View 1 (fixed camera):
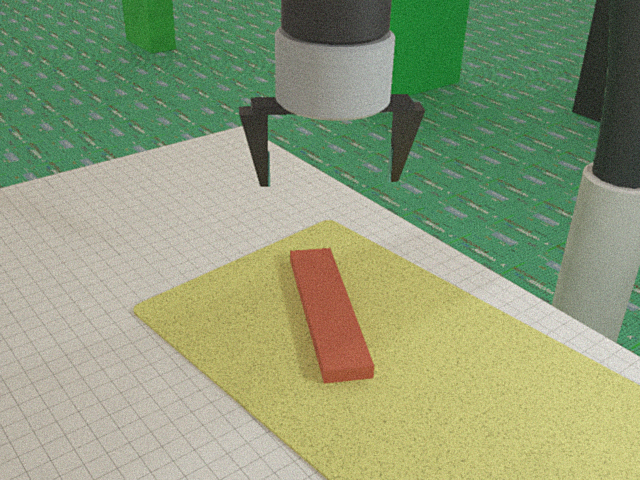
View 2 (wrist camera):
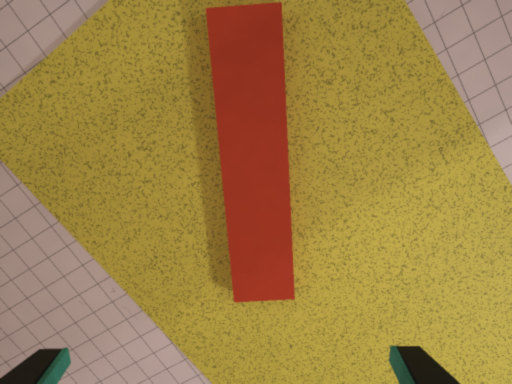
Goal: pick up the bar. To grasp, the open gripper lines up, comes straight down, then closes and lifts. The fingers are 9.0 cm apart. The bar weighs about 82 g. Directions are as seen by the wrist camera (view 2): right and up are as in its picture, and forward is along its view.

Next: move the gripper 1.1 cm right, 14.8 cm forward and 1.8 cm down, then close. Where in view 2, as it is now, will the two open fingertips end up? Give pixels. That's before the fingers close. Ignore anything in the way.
(194, 286) and (328, 285)

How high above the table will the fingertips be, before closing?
0.4 cm

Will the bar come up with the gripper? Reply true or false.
true

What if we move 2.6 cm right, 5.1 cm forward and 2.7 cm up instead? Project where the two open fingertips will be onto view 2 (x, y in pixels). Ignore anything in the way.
(192, 237) and (408, 235)

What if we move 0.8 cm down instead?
(71, 382) and (390, 381)

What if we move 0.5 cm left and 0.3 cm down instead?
(51, 363) and (370, 361)

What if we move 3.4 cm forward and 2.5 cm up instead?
(114, 249) and (356, 247)
